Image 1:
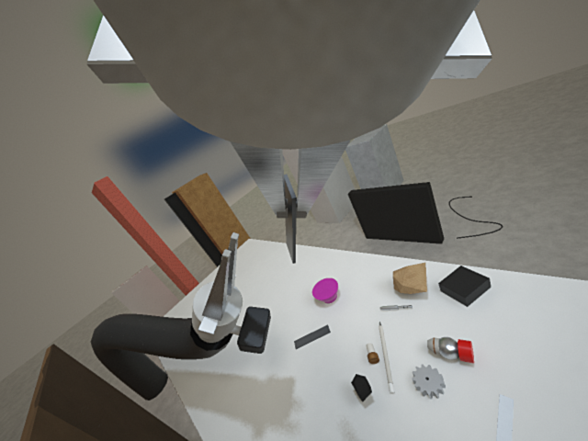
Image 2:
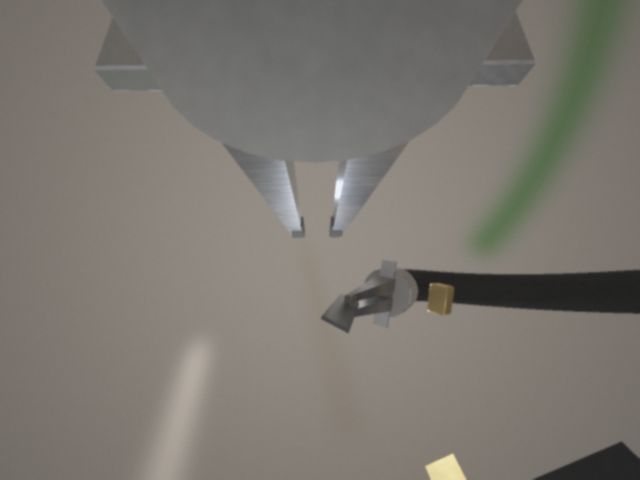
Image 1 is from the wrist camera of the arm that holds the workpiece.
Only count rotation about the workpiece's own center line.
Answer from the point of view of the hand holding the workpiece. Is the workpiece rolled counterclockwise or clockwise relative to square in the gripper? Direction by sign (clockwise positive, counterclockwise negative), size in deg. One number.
-16
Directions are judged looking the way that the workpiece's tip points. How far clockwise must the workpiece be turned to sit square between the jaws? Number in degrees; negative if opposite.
16
